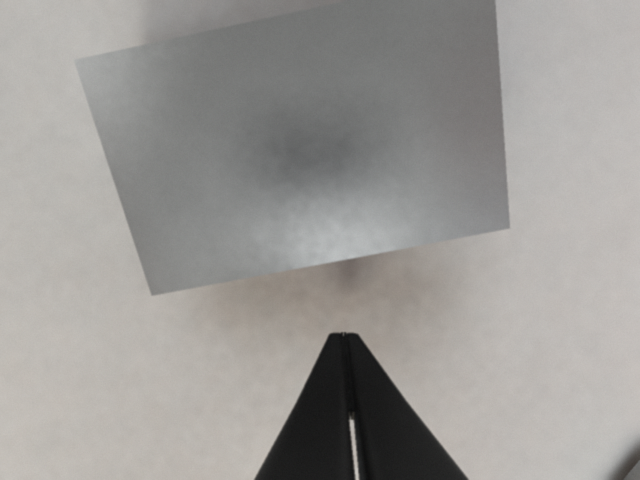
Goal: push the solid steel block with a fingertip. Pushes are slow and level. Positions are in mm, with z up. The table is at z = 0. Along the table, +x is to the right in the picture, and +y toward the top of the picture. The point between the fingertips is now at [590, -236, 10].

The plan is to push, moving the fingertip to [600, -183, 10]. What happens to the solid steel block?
It slides, and turns counterclockwise by about 15° (seen from above).

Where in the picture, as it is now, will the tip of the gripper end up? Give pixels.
[377, 189]

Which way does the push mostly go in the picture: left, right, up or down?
up

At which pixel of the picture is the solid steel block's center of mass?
[306, 152]

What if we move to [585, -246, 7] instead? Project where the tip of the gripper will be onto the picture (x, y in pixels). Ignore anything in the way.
[330, 357]
